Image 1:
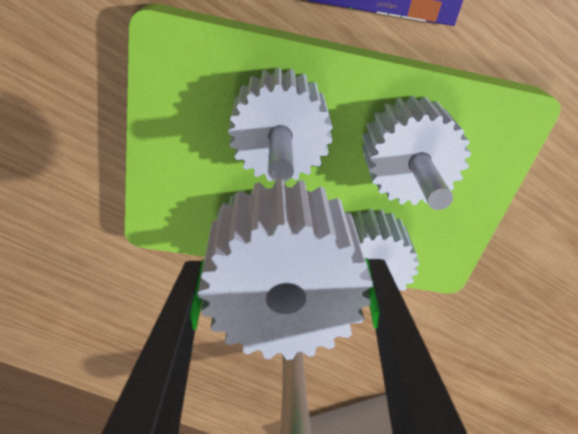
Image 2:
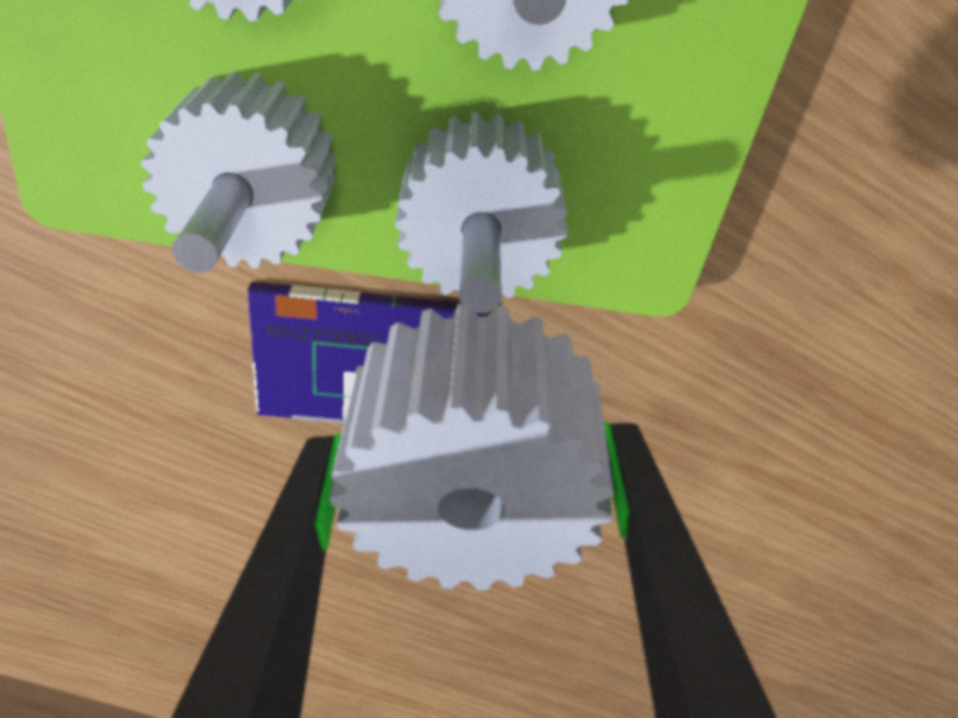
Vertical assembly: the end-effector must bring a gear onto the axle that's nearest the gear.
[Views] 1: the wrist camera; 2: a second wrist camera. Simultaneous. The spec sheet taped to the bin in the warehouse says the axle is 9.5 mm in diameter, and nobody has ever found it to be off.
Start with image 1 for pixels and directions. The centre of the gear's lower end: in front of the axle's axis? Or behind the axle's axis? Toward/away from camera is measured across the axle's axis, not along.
Behind
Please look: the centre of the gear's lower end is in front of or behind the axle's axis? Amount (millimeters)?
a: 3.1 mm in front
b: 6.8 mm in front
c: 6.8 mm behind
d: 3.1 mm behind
d
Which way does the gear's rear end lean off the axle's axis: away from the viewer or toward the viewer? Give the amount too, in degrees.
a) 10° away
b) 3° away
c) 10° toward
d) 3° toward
d
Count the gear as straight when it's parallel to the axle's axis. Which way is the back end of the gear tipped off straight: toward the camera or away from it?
The back end is tipped toward the camera.
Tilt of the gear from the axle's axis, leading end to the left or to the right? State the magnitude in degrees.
1° left
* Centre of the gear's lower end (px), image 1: (283, 245)
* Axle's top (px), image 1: (280, 170)
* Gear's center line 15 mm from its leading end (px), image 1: (284, 276)
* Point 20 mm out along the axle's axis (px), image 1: (281, 199)
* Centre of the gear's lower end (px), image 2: (476, 402)
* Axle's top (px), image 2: (480, 295)
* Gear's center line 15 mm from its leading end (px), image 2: (473, 466)
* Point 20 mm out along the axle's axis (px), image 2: (479, 348)
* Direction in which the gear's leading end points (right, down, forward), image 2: [0.03, -0.65, 0.76]
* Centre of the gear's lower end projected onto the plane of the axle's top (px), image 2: (478, 282)
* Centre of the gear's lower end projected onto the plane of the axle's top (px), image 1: (282, 178)
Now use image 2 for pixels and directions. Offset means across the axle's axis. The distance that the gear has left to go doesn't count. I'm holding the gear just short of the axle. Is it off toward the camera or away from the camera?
It's off toward the camera.
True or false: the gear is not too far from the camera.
True
